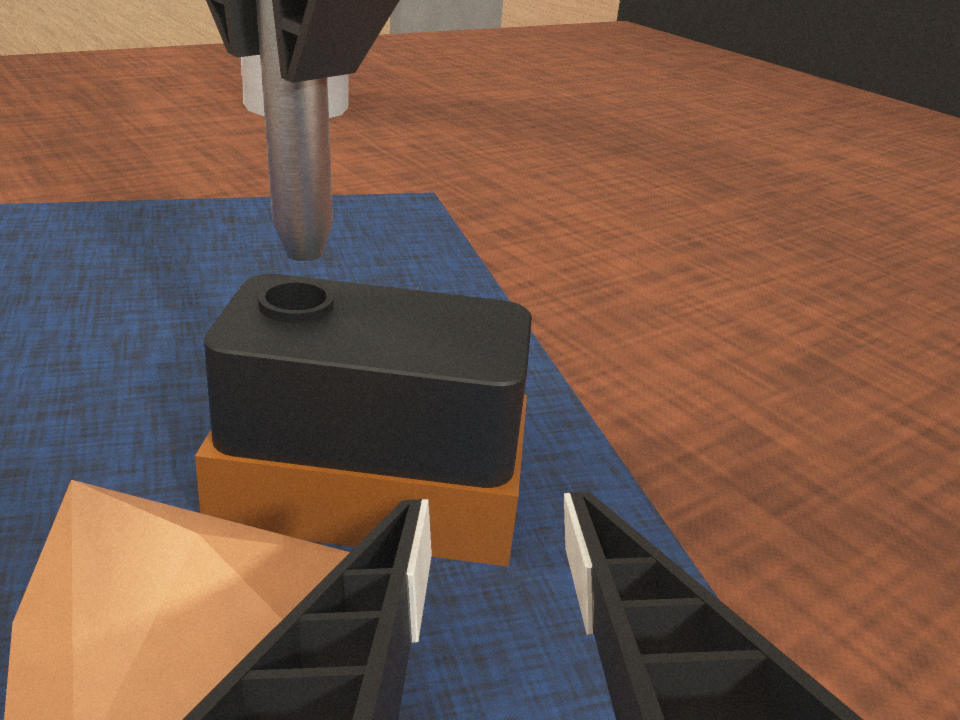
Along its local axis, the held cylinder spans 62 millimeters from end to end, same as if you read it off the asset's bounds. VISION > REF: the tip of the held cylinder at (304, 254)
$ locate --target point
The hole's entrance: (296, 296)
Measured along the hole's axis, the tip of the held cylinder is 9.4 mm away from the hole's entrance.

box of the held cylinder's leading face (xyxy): [286, 247, 322, 260]
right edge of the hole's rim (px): (326, 295)
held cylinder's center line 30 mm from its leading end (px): (297, 122)
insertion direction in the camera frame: [-0.08, 0.85, 0.51]
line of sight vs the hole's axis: 63 deg
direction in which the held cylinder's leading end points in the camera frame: [-0.04, 0.88, 0.47]
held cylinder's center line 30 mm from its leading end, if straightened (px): (302, 124)
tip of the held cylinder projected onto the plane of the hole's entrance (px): (305, 291)

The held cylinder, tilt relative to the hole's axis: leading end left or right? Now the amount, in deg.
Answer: right, 2 deg

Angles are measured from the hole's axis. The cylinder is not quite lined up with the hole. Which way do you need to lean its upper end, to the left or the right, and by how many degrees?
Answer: To the right, 2°

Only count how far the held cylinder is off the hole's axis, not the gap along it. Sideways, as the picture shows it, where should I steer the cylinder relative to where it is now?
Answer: Further left

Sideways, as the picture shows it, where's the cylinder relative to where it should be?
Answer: Too far right

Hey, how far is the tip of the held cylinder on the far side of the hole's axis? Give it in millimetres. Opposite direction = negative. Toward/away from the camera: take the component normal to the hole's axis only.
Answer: +2.6

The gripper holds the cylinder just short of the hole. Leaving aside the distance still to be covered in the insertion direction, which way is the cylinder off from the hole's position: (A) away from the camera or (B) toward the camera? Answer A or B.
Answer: A

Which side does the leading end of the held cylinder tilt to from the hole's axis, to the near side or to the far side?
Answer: near side

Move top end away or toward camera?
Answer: toward
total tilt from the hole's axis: 4 deg
